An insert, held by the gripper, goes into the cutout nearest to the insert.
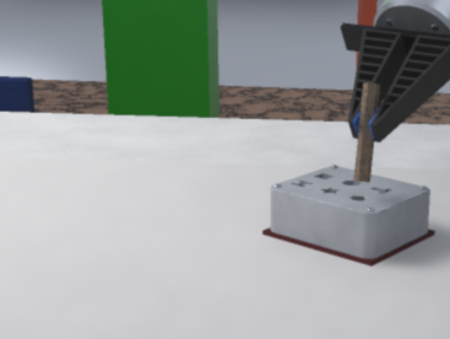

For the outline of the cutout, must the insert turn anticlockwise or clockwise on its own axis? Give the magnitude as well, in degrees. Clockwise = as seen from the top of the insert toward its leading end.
Hard to tell from this view: somewhere between 23° clockwise and 11° anticlockwise. A closer look or another angle would help.
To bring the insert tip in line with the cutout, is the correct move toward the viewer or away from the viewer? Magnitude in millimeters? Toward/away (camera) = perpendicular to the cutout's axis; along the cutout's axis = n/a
Can't tell exactly from this view: probably between 2.0 mm toward and 10.0 mm away. A closer look or another angle would help.
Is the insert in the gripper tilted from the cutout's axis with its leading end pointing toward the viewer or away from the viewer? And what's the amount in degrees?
13° toward
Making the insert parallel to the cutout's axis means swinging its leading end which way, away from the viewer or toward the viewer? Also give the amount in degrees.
13° away
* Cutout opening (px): (359, 198)
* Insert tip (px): (361, 181)
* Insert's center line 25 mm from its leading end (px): (365, 142)
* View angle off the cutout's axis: 72°
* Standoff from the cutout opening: 12.8 mm
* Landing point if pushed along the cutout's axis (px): (361, 200)
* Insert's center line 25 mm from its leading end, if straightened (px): (363, 143)
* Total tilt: 14°
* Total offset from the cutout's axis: 4.5 mm
